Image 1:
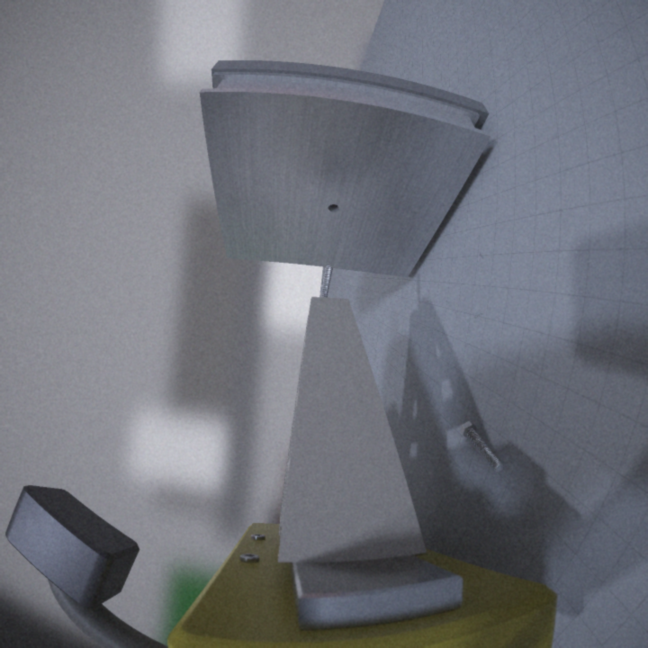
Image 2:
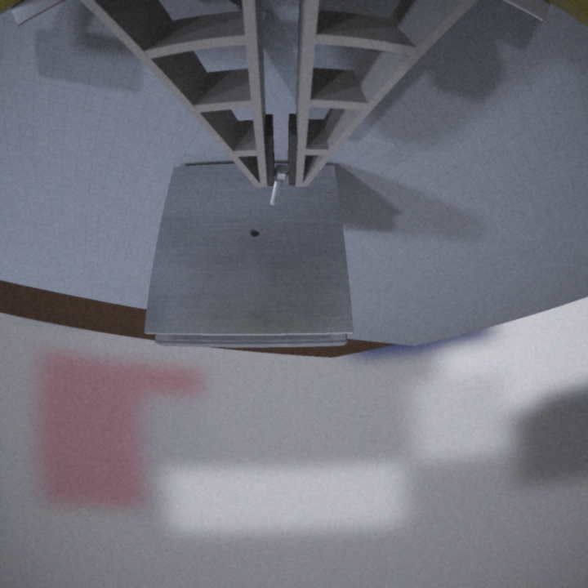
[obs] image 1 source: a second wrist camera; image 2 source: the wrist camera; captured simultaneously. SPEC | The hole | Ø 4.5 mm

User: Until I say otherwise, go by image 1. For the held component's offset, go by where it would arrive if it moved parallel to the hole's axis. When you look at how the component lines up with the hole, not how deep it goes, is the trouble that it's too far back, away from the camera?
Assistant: Yes

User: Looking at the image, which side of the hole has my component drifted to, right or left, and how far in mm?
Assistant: Left, 0.6 mm

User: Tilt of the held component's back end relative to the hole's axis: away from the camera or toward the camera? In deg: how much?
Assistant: Away, 5°

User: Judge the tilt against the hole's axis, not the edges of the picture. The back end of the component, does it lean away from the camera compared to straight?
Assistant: Yes

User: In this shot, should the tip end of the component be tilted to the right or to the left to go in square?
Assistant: It should be tilted to the left.

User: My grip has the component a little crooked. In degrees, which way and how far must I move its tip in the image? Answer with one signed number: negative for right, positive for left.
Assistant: 8°
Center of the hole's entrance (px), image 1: [333, 208]
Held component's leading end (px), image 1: [329, 267]
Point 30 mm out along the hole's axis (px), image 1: [330, 267]
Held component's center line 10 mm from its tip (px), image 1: [324, 290]
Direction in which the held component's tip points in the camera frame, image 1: [0.18, -0.93, 0.33]
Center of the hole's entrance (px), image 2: [254, 232]
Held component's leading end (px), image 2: [273, 202]
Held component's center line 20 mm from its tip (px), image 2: [280, 174]
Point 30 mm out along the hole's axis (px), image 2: [252, 193]
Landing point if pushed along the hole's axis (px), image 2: [272, 232]
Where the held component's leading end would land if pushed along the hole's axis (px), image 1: [331, 222]
